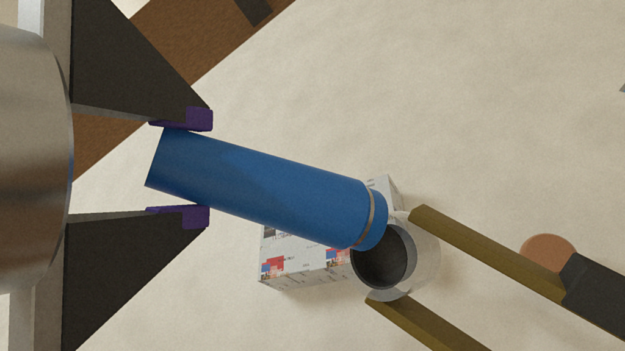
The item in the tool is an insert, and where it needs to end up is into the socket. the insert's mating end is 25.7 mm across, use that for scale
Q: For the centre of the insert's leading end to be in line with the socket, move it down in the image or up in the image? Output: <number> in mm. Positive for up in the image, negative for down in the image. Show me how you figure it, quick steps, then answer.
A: Leading end at (368, 220), socket at (376, 255)
Gap along the axis ≈ 7.8 mm
Pushed straight in, it lands at (378, 220)
Its miss has a component of 34.8 px up in the image
Scale that way ≈ 2.38 px/mm
Offset = 34.8 / 2.38 = 14.6 mm
Answer: -14.6
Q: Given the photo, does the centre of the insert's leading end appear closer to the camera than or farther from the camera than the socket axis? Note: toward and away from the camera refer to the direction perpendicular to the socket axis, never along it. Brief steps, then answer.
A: Leading end at (368, 220), socket at (376, 255)
Gap along the axis ≈ 7.8 mm
Pushed straight in, it lands at (378, 220)
Its miss has a component of 7.0 px closer to the camera
Scale that way ≈ 2.03 px/mm
Offset = 7.0 / 2.03 = 3.4 mm
Answer: Closer
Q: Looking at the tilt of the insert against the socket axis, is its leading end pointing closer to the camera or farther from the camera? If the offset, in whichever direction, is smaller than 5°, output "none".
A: Closer
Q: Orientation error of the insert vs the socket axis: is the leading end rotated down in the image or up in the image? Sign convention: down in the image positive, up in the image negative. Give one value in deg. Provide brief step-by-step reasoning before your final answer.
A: Leading end at (368, 220)
50 mm back along its center line: (255, 186)
If it were straight, that would be at (280, 224)
The difference has a component of 46.2 px up in the image
At about 3.01 px/mm, that's 46.2 / 3.01 = 15.3 mm
Its rear end leans asin(15.3 / 50) = 18° that way, so its leading end points down in the image
Answer: +18
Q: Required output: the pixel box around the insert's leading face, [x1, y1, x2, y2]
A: [351, 192, 388, 250]
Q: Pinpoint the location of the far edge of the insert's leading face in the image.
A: (351, 226)
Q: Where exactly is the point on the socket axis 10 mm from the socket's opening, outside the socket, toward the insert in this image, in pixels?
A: (363, 257)
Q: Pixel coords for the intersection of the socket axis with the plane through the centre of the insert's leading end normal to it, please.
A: (366, 257)
